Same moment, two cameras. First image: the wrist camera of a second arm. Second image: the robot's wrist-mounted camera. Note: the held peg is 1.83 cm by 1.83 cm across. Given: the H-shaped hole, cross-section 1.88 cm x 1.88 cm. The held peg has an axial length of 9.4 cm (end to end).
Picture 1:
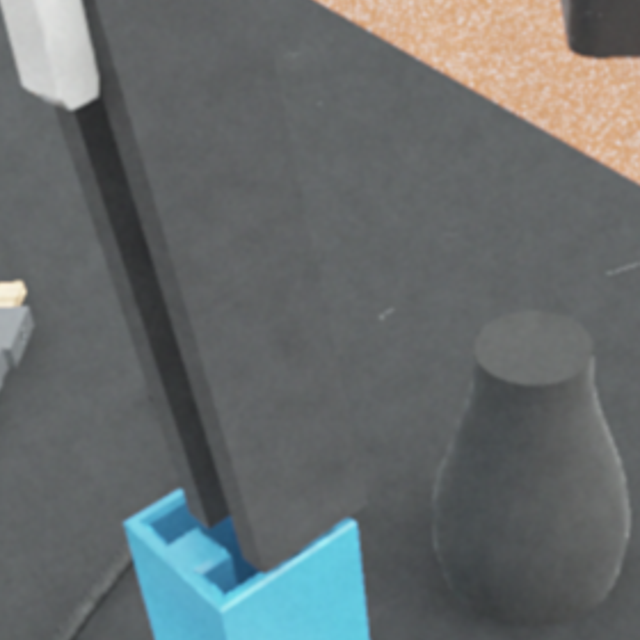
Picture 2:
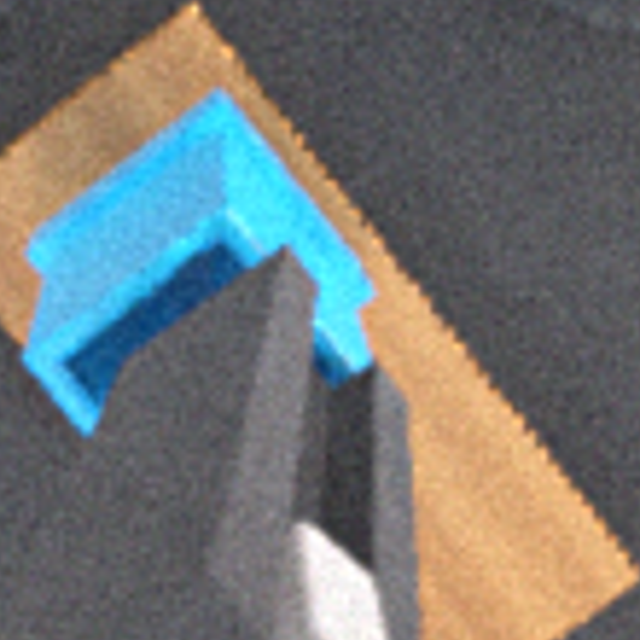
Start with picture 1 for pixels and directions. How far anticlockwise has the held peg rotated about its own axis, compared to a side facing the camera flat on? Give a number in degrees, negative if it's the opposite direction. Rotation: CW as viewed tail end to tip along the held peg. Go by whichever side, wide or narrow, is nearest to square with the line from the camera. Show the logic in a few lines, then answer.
Across its tip, its midline runs from (226, 543) to (327, 475)
Square to the camera, that would run from (215, 525) to (340, 491)
So it's rolled about 27° anticlockwise
=> 27

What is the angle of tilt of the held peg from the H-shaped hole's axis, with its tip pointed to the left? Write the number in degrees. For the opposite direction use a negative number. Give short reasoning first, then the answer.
Tip at (278, 508)
50 mm back along its center line: (193, 200)
If it were straight, that would be at (229, 204)
The difference has a component of 34.1 px to the left
At about 8.64 px/mm, that's 34.1 / 8.64 = 3.9 mm
Its tail end leans asin(3.9 / 50) = 4° that way, so its tip points to the right
=> -4

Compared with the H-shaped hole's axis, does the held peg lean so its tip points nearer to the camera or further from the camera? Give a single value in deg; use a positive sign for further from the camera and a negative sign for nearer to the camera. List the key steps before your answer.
If it were straight, the held peg would be seen about 46° from end-on
It's seen about 49° from end-on
Its tail end leans 49 - 46 = 3° further from the camera, so its tip points nearer to the camera
=> -3
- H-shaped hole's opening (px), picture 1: (239, 521)
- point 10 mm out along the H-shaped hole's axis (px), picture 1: (229, 469)
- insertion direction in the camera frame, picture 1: [0.03, 0.74, 0.68]
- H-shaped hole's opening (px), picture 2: (203, 381)
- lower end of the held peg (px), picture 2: (266, 379)
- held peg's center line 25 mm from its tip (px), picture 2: (251, 452)
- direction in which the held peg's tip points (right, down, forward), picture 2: [0.11, -0.19, 0.97]
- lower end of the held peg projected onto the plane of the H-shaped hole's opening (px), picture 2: (266, 376)
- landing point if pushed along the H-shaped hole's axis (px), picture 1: (279, 515)
